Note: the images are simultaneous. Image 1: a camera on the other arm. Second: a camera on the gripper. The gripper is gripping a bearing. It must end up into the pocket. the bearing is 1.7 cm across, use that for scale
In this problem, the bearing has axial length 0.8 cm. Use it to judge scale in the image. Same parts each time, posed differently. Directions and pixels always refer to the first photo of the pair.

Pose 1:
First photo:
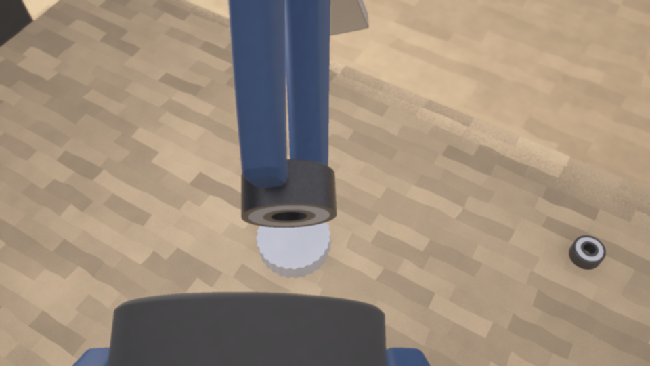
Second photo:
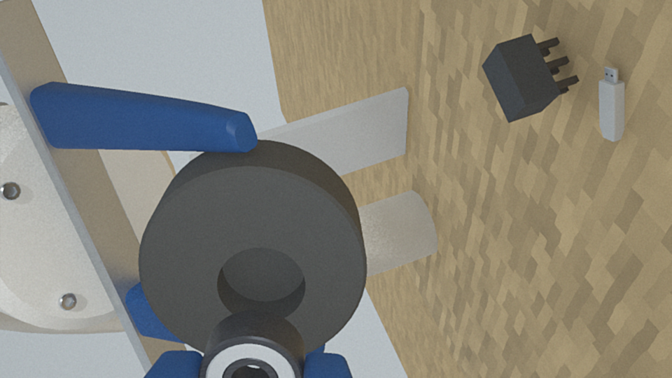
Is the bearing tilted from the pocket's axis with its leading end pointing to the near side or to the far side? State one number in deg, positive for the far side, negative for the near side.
1
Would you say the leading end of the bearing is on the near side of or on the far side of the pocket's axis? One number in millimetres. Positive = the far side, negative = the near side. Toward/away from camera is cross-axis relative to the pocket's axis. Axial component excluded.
-0.7
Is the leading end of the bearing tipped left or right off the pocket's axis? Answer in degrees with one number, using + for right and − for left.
3
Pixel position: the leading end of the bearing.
(289, 216)

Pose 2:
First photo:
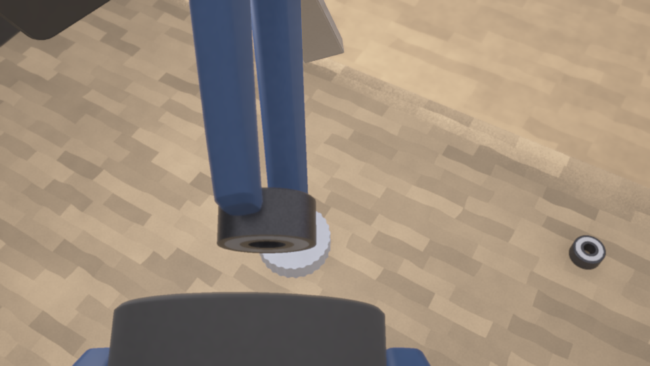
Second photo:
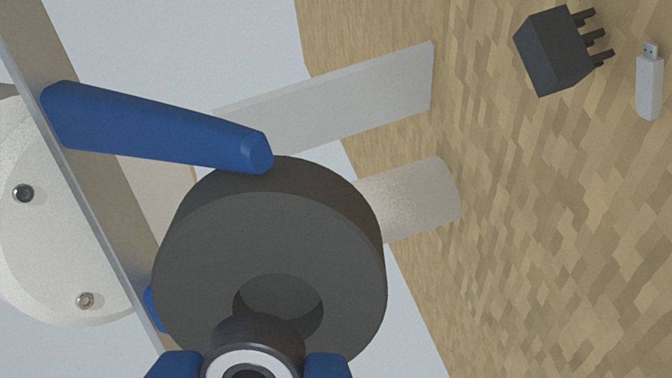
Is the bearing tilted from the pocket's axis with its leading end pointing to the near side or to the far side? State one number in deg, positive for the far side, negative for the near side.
2
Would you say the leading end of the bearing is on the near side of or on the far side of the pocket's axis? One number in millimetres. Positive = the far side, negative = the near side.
-2.4
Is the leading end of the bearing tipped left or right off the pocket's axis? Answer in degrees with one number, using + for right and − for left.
1
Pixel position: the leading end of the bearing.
(267, 244)

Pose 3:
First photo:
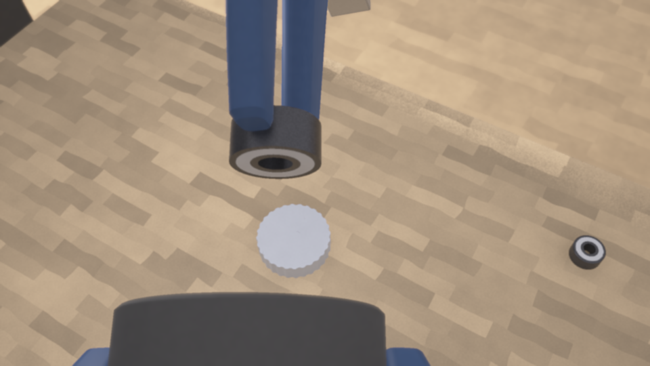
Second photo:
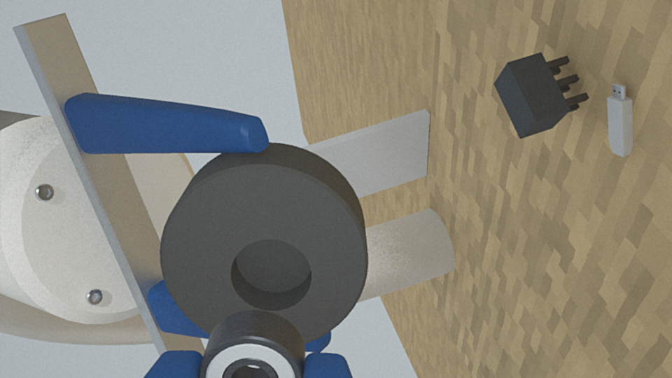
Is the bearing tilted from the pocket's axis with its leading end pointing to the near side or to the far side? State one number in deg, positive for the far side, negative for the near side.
0
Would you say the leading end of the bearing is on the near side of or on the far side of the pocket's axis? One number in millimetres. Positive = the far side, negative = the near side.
0.0
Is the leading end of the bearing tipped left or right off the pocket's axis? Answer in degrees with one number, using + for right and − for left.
0
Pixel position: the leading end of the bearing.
(275, 163)

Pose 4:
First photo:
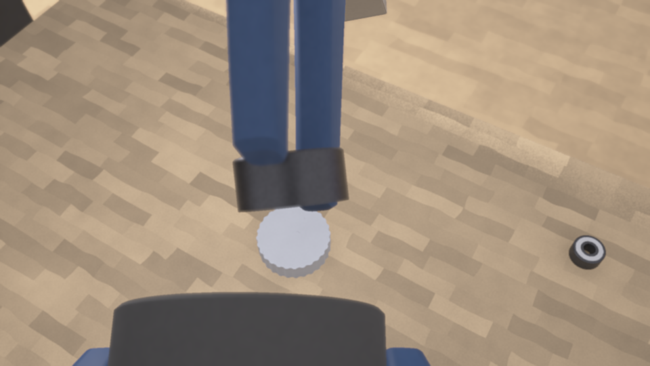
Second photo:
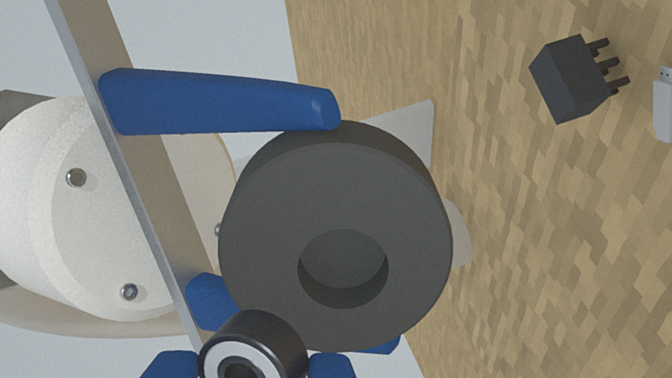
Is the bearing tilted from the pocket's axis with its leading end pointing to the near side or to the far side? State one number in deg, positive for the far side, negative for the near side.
18
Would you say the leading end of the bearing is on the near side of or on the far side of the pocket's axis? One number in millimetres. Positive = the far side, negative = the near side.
-15.8
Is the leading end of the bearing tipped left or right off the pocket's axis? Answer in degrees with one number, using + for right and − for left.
8
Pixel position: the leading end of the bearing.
(293, 205)

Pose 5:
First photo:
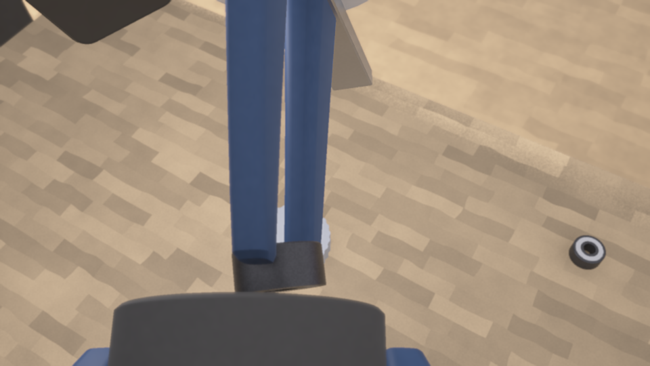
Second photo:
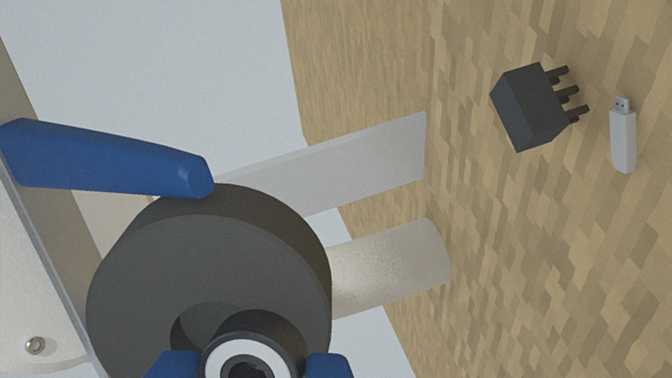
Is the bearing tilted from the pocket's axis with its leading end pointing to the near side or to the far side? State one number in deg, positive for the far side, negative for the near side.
7
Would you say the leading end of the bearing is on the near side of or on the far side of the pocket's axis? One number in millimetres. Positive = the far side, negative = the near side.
8.3
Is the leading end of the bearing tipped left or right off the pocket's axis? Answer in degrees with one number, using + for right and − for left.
7
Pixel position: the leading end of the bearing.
(281, 290)

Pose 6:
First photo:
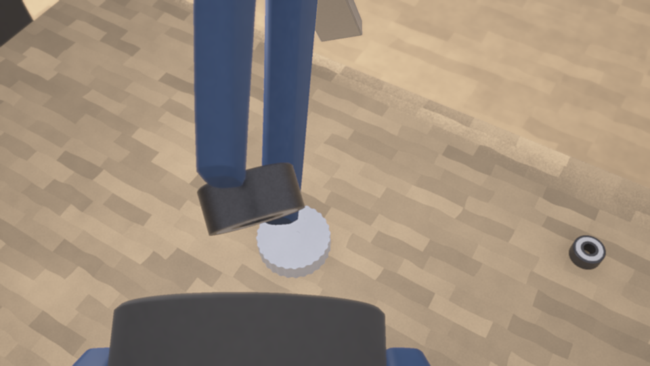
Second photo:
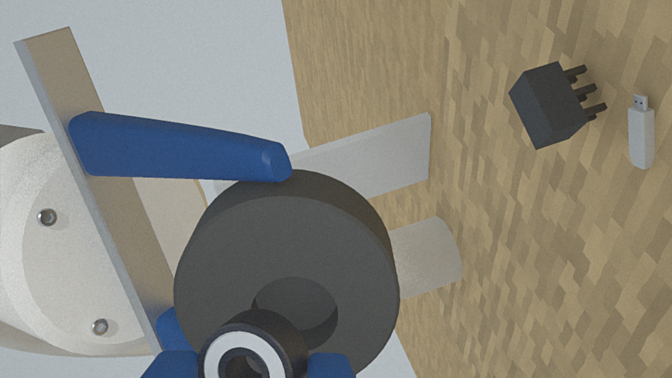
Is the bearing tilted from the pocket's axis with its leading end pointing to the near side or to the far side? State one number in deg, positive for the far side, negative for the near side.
11
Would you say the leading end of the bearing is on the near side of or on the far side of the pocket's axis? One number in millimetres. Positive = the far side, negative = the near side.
-3.8
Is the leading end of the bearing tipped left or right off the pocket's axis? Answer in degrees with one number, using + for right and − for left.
18
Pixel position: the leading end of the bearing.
(257, 221)
